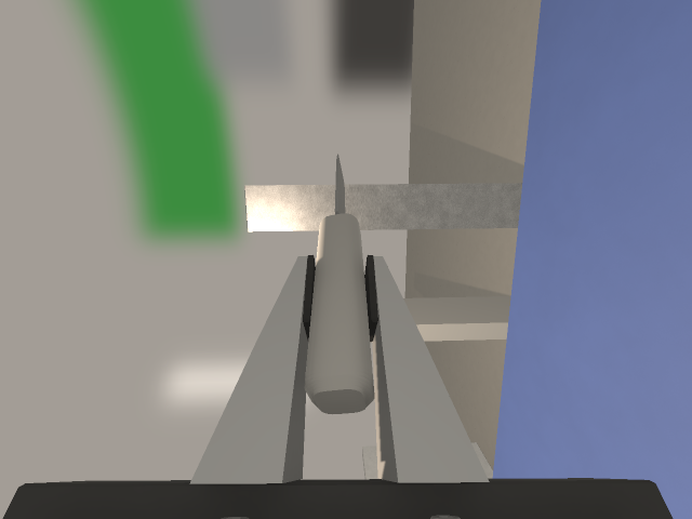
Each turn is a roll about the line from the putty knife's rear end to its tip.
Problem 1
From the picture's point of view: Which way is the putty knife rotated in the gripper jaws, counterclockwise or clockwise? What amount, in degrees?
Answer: Counterclockwise, 11°
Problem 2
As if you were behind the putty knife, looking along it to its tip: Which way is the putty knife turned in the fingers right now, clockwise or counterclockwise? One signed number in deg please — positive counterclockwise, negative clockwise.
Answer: 11
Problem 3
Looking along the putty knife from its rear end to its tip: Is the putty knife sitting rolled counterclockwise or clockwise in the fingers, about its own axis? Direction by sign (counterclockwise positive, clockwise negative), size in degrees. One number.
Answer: 11
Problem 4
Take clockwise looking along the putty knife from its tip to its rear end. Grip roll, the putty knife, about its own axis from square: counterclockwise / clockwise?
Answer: Clockwise
